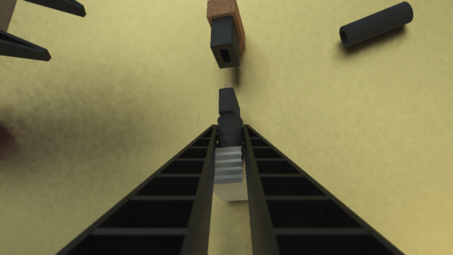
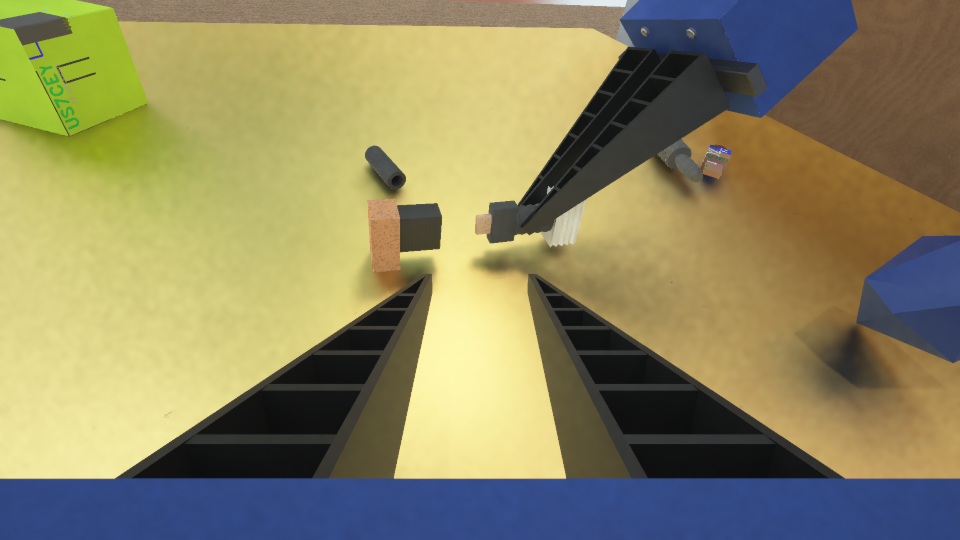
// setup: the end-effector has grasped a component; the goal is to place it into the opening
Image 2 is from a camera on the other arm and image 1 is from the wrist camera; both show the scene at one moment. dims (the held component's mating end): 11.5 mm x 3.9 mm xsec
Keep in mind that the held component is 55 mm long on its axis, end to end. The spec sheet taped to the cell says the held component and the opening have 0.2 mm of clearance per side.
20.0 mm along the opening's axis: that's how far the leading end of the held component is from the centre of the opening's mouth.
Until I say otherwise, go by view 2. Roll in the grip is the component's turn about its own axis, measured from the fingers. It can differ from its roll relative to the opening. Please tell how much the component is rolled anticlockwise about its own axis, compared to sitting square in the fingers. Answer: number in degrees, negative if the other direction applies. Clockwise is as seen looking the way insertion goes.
+11

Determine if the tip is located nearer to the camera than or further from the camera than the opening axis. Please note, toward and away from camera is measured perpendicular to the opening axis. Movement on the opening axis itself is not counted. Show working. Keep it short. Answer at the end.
View 2: tip at (476, 225), opening at (438, 226)
View 1: tip at (230, 88), opening at (225, 56)
Let g be the gap along the axis, d the offset away from view 2's camera, and s the offset downward in view 2
s ≈ 0.6 mm
In view 2 it looks 19.1 mm out along the axis: 0.98 g - 0.19 d = 19.1
In view 1 it looks 2.5 mm across the axis (right is positive): 0.93 d - 0.38 s = 2.5
Solving: g = 20.1 mm, d = 2.9 mm
Final answer: further

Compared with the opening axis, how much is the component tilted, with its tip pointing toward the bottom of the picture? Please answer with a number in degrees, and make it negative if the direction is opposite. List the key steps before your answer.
Tip at (476, 225)
50 mm back along its center line: (565, 215)
If it were straight, that would be at (565, 218)
The difference has a component of 3.2 px toward the top of the picture
At about 1.87 px/mm, that's 3.2 / 1.87 = 1.7 mm
Its back end leans asin(1.7 / 50) = 2° that way, so its tip points toward the bottom of the picture
Final answer: +2
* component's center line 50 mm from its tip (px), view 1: (230, 180)
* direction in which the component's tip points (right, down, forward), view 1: [-0.01, -0.87, 0.49]
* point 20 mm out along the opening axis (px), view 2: (477, 223)
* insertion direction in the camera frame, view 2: [-0.96, 0.09, -0.27]
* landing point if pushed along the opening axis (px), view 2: (437, 227)
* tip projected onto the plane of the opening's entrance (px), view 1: (230, 58)
